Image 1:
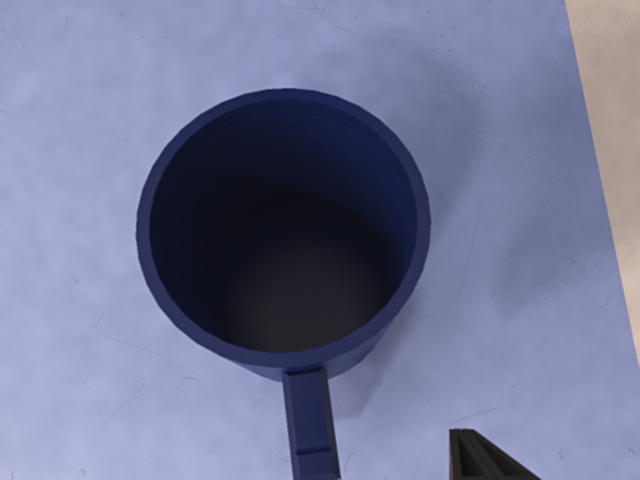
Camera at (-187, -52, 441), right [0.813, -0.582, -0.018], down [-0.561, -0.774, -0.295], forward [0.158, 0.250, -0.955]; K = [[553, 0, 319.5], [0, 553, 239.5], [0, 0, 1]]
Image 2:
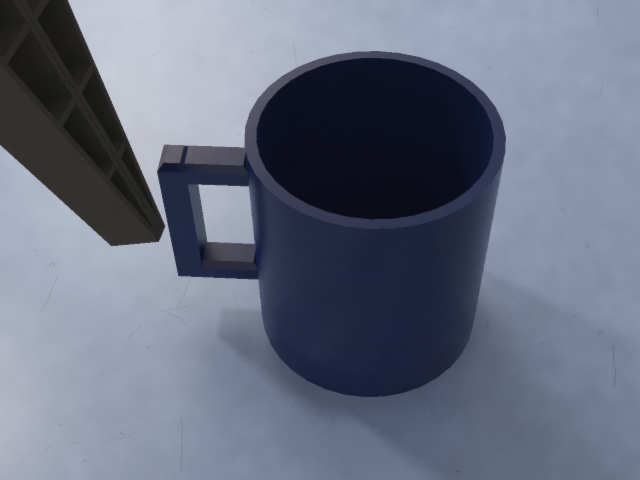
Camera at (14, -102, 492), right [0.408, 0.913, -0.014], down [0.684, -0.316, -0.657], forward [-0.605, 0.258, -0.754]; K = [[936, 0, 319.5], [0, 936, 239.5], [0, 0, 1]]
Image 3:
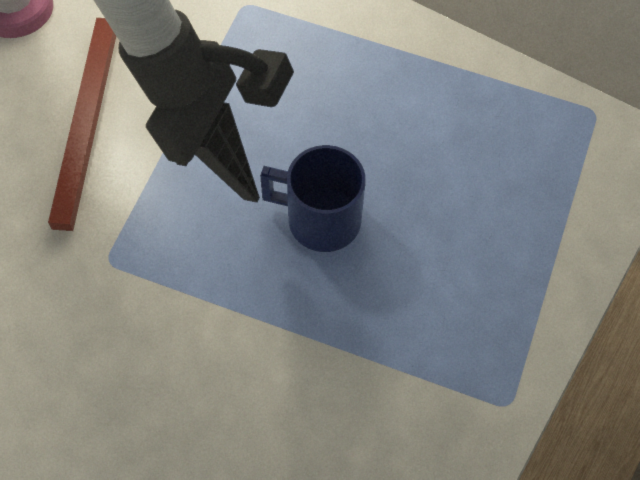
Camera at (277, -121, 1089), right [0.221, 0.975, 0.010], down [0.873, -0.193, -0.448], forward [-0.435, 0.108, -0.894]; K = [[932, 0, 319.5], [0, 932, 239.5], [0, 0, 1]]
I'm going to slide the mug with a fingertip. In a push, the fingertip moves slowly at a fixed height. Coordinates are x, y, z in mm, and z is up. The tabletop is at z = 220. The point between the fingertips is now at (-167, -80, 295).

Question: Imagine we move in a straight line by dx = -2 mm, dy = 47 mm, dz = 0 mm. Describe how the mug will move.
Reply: It slides along with almost no turn.

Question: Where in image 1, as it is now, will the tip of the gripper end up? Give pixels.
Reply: (339, 311)

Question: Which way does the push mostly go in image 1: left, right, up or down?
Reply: up

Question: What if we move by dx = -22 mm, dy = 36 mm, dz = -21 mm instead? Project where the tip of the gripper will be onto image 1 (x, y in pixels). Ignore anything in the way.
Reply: (306, 393)

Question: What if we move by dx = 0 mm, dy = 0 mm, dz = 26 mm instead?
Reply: (490, 471)
